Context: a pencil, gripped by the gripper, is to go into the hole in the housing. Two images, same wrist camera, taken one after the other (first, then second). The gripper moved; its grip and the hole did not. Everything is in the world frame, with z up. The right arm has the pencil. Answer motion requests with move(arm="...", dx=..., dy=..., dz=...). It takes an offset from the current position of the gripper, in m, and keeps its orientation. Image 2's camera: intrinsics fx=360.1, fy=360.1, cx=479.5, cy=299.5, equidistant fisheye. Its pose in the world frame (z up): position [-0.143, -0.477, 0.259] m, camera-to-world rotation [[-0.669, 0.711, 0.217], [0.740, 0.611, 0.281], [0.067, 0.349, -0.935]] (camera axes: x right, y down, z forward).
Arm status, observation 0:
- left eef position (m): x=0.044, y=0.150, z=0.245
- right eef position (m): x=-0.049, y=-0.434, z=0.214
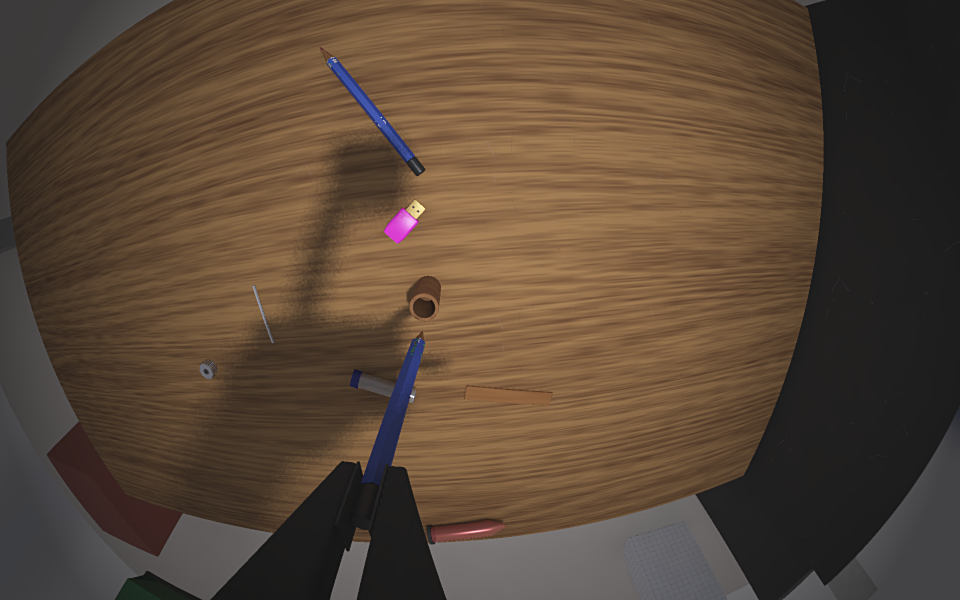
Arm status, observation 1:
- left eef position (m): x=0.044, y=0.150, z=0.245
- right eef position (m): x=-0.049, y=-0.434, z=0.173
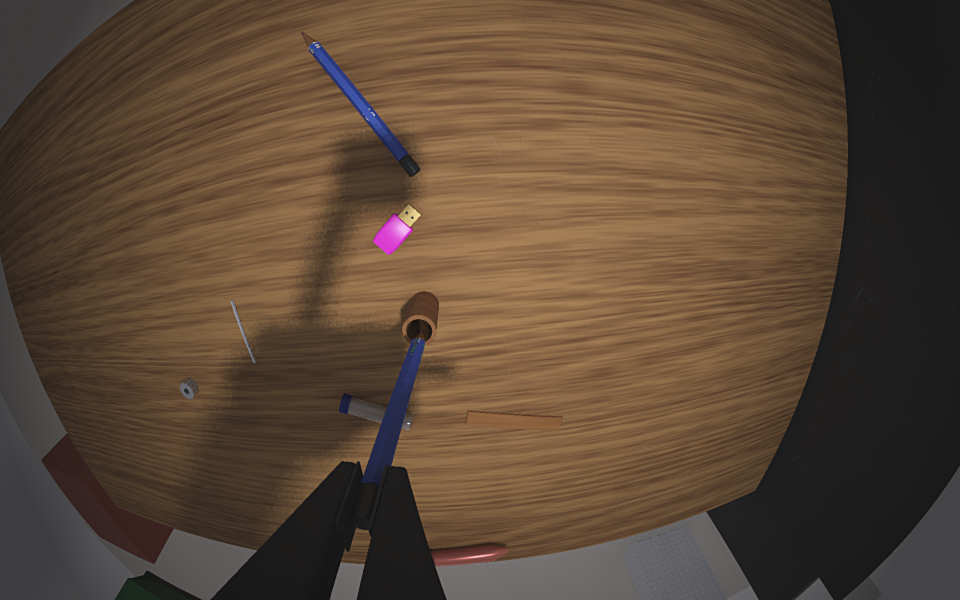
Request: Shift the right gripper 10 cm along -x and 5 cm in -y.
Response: move(arm="right", dx=-0.100, dy=-0.050, dz=0.000)

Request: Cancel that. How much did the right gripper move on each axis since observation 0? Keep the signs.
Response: x=0.000, y=0.000, z=-0.041

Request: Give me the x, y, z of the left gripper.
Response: x=0.044, y=0.150, z=0.245
